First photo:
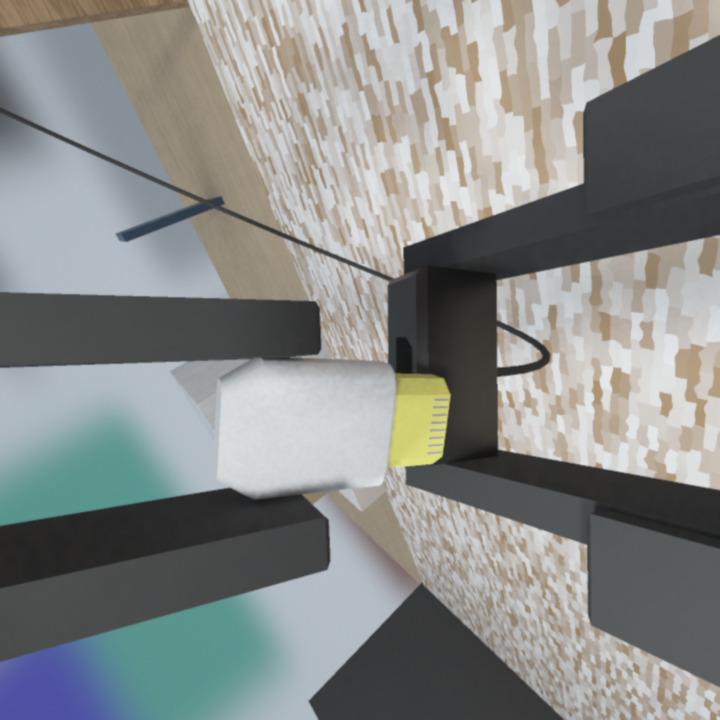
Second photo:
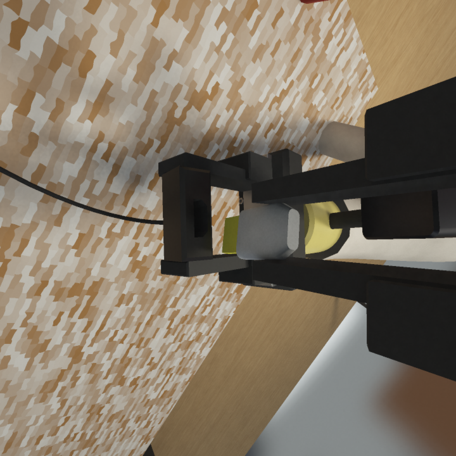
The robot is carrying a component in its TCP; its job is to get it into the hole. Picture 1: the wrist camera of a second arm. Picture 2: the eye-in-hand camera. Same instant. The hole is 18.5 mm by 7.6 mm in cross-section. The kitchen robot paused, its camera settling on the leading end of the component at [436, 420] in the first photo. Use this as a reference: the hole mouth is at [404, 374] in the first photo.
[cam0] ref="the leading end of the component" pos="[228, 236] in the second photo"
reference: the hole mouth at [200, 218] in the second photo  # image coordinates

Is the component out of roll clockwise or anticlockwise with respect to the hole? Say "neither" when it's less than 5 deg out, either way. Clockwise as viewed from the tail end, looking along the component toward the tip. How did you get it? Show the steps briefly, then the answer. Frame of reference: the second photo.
Across its tip, its midline runs from [227, 253] to [230, 219]
Matched to the hole, that would run from [229, 253] to [227, 219]
So it's rolled about 10° clockwise
=> clockwise

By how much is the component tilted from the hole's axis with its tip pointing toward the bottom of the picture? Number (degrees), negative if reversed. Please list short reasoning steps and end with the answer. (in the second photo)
Tip at [228, 236]
30 mm back along its center line: [270, 231]
If it were straight, that would be at [270, 234]
The difference has a component of 2.6 px toward the top of the picture
At about 2.34 px/mm, that's 2.6 / 2.34 = 1.1 mm
Its tail end leans asin(1.1 / 30) = 2° that way, so its tip points toward the bottom of the picture
=> +2

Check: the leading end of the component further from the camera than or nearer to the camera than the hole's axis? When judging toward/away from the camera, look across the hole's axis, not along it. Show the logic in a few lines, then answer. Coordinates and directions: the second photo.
The second photo: tip at [228, 236], hole at [200, 218]
The first photo: tip at [436, 420], hole at [404, 374]
Let g be the gap along the axis, d the offset away from the second photo's camera, and s the offset downward in the second photo
s ≈ 10.4 mm
In the second photo it looks 12.6 mm out along the axis: 0.52 g + 0.85 d - 0.07 s = 12.6
In the first photo it looks -6.5 mm out along the axis: 0.86 g - 0.51 d - 0.03 s = -6.5
Solving: g = 1.5 mm, d = 14.7 mm
=> further

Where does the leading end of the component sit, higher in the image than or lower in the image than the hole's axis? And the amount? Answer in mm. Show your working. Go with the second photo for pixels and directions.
Tip at [228, 236], hole at [200, 218]
Gap along the axis ≈ 1.5 mm
Pushed straight in, it lands at [226, 236]
Its miss has a component of 20.7 px toward the bottom of the picture
Scale that way ≈ 1.98 px/mm
Offset = 20.7 / 1.98 = 10.5 mm
=> 10.5 mm lower
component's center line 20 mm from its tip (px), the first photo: [346, 424]
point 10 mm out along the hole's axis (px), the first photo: [366, 375]
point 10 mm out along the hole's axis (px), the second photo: [212, 216]
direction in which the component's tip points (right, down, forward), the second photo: [-0.62, 0.08, 0.78]
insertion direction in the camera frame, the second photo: [-0.62, 0.04, 0.78]
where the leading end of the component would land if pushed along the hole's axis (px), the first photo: [443, 420]
